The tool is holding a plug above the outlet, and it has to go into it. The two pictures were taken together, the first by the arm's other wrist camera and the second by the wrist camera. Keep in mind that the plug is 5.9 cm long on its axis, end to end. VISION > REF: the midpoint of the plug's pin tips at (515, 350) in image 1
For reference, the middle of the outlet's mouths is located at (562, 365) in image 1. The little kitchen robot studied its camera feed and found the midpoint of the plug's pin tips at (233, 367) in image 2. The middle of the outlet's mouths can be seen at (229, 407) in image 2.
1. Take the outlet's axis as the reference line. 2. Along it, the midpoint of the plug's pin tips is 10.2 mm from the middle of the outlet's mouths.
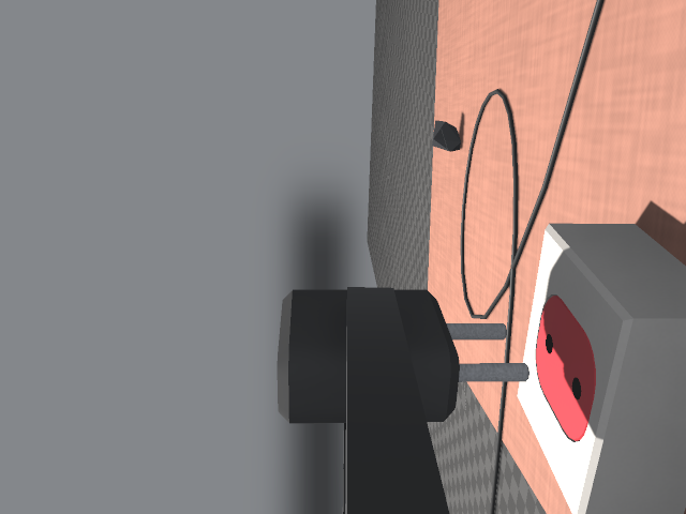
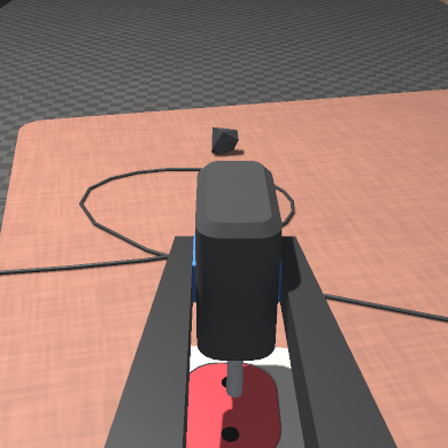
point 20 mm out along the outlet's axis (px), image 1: (481, 365)
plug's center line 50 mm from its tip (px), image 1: (315, 351)
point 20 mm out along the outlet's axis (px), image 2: (230, 354)
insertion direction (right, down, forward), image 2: [0.00, 0.90, 0.44]
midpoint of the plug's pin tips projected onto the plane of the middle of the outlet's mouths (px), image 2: (232, 393)
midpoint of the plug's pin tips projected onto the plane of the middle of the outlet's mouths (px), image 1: (555, 350)
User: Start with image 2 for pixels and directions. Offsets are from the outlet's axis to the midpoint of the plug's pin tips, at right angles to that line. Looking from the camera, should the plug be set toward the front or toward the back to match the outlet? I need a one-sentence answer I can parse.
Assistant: It should be set toward the front.
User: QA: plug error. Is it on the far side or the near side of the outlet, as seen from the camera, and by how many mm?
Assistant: Far side, 5.1 mm
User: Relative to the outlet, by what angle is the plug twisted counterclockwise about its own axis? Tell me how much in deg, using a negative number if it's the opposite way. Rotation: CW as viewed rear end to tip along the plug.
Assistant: 1.3
